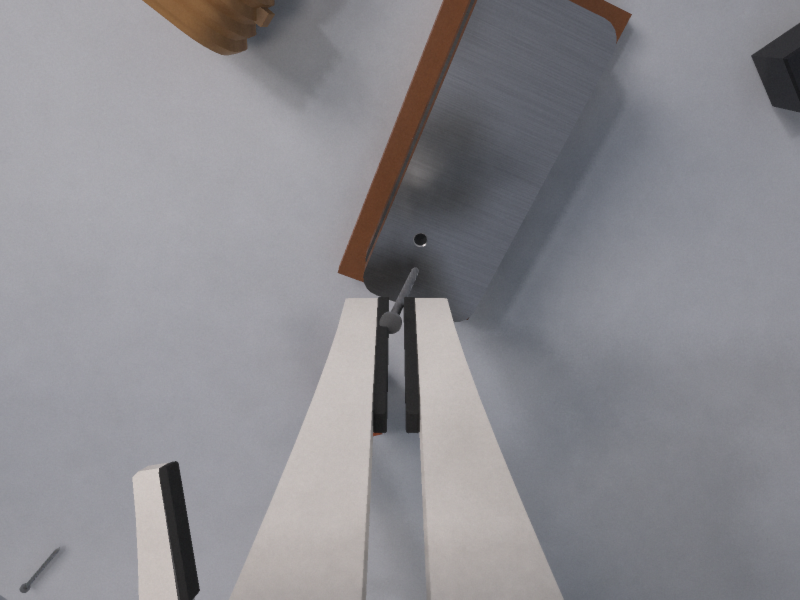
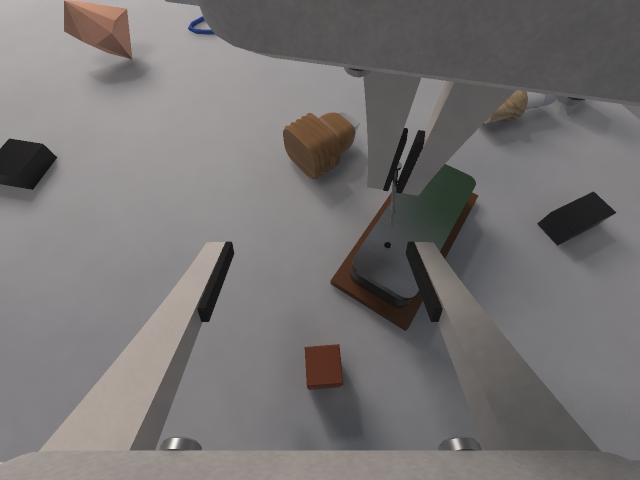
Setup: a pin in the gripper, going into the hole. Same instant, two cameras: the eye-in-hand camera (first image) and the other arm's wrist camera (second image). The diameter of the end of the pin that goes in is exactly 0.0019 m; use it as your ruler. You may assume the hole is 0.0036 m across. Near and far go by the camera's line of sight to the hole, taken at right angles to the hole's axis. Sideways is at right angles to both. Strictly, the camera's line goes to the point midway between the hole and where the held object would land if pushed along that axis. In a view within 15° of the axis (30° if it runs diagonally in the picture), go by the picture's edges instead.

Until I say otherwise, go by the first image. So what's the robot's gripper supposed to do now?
Swing the pin's tail end 8.6° right and 9.0° away from the camera, pivoting on its tip. Move the pin 1.7 mm right and 0.6 mm toward the camera. Then push it straight in.
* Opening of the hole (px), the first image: [420, 240]
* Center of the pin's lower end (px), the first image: [416, 268]
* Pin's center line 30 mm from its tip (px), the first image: [397, 309]
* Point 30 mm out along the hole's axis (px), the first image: [425, 287]
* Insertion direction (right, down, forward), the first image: [0.00, -0.45, 0.89]
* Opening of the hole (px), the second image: [387, 244]
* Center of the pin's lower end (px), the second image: [391, 228]
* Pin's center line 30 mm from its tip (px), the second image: [395, 180]
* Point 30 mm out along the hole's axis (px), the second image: [401, 213]
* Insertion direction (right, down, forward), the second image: [0.00, 0.46, 0.89]
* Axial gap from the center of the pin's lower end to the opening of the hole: 17.4 mm
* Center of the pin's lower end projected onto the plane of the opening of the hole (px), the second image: [384, 245]
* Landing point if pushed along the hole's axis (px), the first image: [414, 242]
